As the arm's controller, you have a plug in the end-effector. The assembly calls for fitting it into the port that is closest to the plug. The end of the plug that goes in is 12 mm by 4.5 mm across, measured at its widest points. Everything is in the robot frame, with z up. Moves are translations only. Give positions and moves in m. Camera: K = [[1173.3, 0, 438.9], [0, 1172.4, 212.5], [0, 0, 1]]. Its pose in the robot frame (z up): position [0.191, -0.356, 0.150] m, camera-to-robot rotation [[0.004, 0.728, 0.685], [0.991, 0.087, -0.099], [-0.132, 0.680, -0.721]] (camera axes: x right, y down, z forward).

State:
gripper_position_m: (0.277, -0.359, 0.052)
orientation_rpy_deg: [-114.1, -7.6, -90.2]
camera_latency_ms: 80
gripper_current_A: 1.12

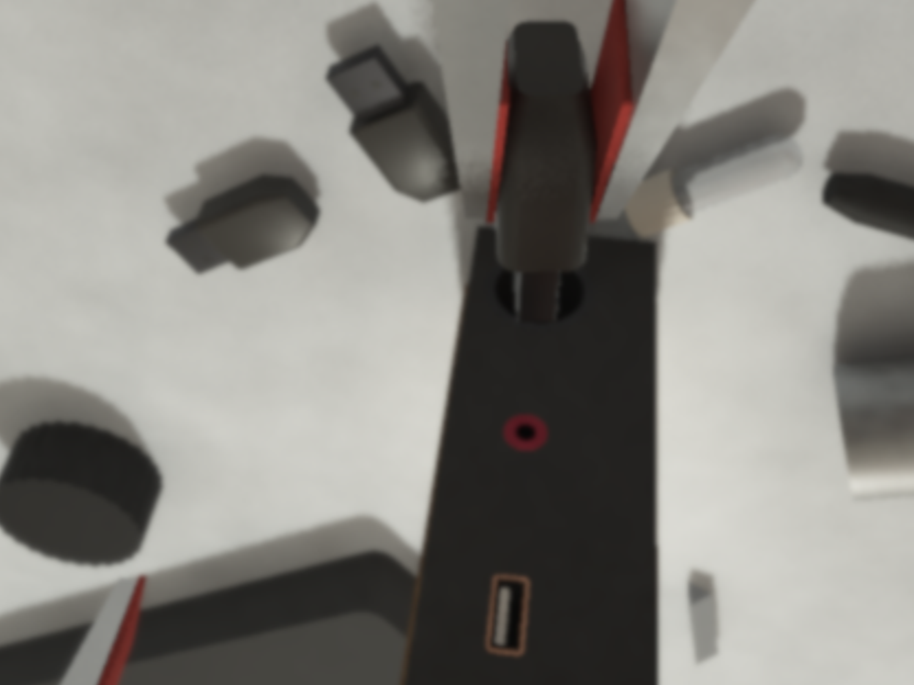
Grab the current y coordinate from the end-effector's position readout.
-0.359 m

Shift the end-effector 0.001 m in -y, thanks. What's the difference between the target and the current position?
(0.000, -0.001, 0.000)
